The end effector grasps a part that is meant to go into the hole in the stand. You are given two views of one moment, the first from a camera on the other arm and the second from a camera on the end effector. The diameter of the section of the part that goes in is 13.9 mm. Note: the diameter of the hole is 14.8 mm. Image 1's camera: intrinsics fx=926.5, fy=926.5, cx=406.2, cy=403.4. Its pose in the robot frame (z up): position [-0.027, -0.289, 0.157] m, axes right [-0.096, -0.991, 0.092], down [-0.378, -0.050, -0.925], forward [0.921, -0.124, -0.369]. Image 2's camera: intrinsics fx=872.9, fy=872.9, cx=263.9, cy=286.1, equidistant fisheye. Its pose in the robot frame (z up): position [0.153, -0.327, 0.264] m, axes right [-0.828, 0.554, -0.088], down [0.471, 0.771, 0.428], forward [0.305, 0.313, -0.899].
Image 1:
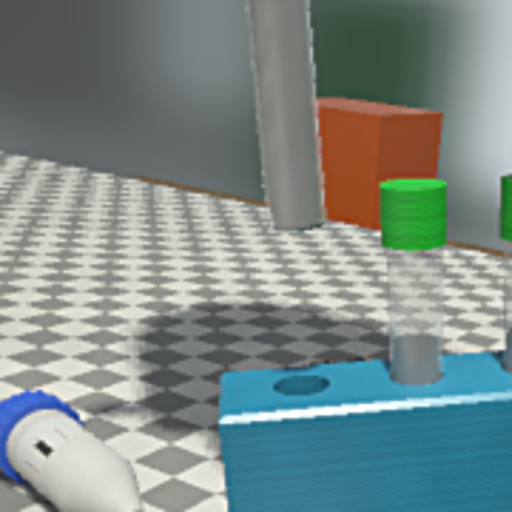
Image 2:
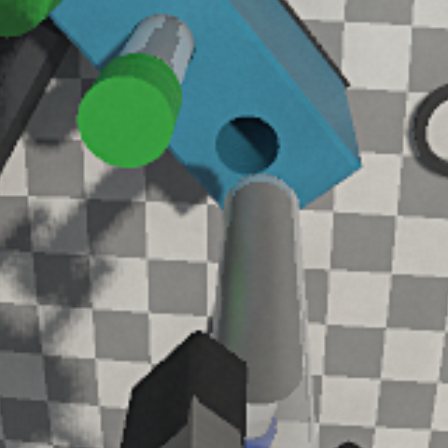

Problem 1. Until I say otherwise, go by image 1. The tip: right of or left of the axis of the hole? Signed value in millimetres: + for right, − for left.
+1.8
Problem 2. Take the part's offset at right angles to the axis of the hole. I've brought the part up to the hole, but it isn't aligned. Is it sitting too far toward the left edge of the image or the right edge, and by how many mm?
The right edge, 1.8 mm
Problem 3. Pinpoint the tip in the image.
(297, 226)
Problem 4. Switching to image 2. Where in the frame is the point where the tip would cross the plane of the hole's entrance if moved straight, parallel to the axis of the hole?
(264, 125)
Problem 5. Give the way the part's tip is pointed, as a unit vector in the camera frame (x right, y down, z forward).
[0.00, -0.53, 0.85]
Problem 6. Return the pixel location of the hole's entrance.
(247, 145)
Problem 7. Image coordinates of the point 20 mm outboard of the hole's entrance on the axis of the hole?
(244, 180)
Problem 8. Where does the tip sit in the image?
(261, 206)
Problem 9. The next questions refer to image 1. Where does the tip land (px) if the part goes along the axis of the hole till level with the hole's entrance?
(308, 393)
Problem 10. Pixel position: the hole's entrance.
(301, 385)
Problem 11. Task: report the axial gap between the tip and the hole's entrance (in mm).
43.2 mm
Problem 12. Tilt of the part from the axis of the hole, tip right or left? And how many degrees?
Right, 1 degree
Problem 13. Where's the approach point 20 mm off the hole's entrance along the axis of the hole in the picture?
(296, 312)
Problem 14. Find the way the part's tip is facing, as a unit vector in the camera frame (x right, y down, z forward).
[0.04, 0.92, 0.39]
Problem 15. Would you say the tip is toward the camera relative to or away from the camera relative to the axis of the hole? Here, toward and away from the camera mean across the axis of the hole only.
Toward
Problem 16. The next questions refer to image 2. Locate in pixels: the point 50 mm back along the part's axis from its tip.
(259, 369)
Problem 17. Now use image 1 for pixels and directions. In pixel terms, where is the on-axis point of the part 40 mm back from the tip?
(280, 47)
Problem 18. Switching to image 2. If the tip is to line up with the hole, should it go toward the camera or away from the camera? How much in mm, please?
Away, 5.3 mm
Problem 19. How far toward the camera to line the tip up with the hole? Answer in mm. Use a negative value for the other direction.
-5.3
